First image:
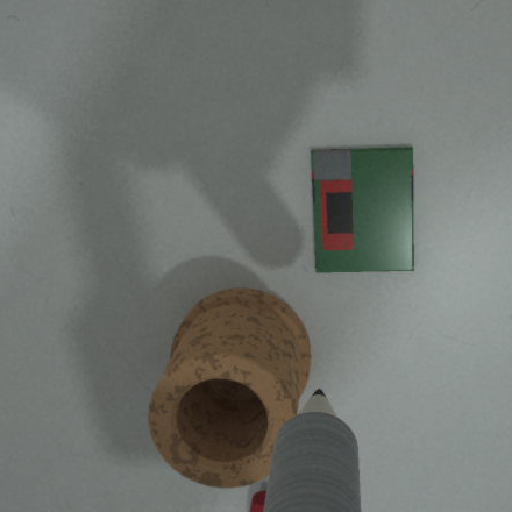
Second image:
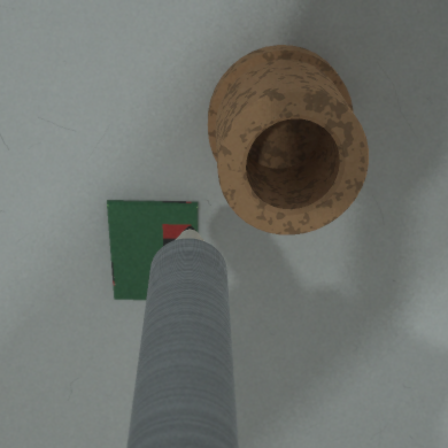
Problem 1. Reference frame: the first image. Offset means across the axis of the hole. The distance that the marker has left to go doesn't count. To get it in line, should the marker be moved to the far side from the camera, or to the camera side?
To the far side from the camera, 17 mm.
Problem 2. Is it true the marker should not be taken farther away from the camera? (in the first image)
No
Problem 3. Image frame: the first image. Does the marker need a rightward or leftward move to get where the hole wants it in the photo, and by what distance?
Leftward, 20 mm
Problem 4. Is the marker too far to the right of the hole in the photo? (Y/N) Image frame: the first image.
Y
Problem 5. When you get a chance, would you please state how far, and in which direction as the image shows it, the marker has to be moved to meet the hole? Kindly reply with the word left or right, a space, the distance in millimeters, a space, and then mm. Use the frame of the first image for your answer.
left 20 mm
